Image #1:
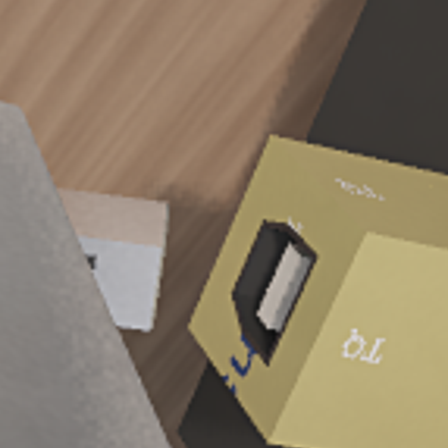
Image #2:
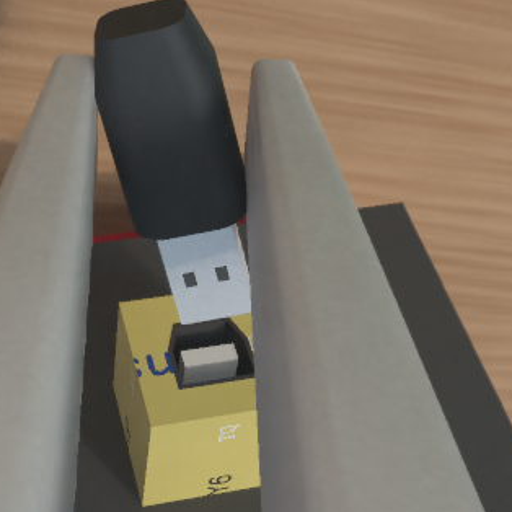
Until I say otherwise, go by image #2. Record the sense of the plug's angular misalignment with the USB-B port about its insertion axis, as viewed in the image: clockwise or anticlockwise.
clockwise
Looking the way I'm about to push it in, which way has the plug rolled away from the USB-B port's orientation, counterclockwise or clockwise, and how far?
Clockwise, 14°.
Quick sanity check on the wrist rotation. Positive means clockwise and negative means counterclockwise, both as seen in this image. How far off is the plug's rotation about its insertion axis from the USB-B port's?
14°
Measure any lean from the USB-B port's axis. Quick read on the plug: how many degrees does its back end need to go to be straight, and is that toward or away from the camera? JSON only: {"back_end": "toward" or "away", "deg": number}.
{"back_end": "toward", "deg": 16}
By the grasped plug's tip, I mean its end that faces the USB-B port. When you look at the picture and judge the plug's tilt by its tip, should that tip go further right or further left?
The tip should go further left.
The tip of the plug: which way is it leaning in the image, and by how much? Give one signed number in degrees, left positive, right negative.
-20°
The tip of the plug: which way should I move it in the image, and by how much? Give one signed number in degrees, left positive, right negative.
20°
